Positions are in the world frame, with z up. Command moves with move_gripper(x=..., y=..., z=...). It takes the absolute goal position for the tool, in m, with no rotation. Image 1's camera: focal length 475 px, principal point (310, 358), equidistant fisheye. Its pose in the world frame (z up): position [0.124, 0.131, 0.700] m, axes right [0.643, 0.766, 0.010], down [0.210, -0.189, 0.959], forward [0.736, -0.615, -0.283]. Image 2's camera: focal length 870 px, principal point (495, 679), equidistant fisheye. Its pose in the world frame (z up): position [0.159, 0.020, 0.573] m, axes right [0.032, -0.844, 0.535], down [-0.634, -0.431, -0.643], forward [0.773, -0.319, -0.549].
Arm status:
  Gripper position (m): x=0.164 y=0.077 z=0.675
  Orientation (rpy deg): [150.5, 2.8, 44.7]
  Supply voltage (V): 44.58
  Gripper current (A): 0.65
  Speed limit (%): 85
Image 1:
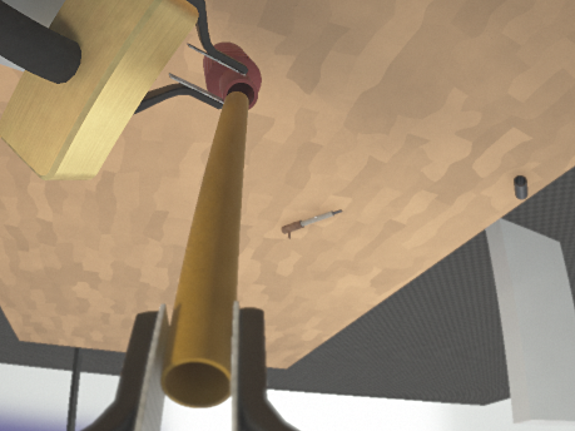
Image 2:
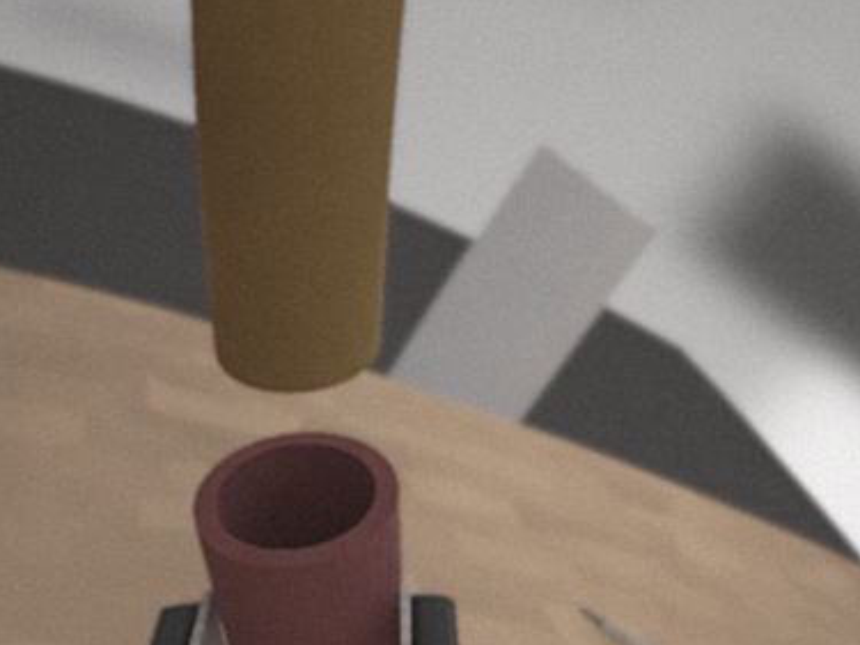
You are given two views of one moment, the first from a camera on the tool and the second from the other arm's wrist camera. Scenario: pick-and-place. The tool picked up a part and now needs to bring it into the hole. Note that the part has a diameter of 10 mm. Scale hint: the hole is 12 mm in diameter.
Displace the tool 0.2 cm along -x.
move_gripper(x=0.162, y=0.077, z=0.675)
